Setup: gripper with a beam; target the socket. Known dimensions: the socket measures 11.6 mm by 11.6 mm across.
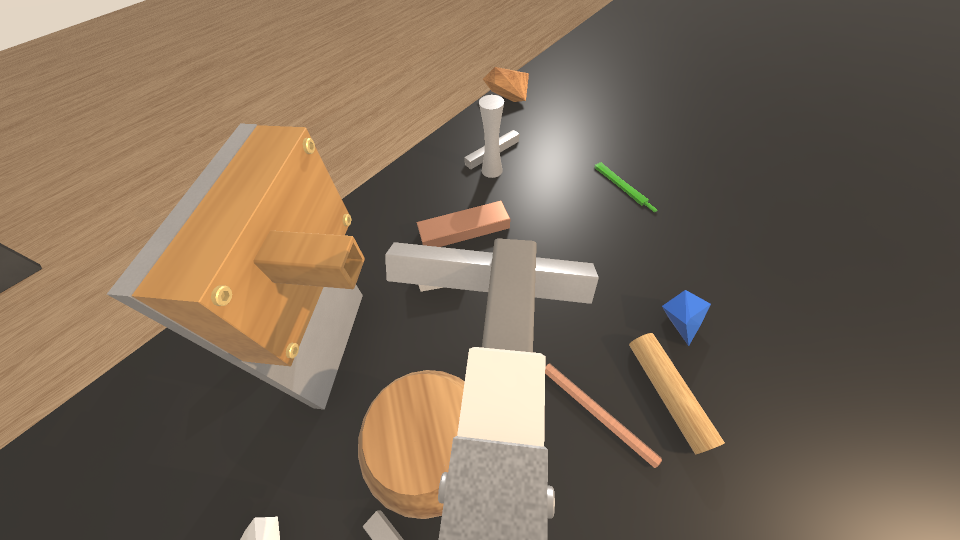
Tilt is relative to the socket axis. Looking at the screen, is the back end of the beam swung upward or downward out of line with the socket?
downward
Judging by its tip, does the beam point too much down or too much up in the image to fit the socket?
up
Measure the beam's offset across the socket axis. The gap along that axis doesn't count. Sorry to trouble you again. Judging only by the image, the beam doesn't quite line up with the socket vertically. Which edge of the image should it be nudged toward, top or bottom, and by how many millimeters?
Bottom, 2 mm
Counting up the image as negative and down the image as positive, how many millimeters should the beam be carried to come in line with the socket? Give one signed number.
+2 mm
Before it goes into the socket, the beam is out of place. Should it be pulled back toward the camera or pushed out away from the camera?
Pushed out
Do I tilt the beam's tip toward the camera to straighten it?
No.
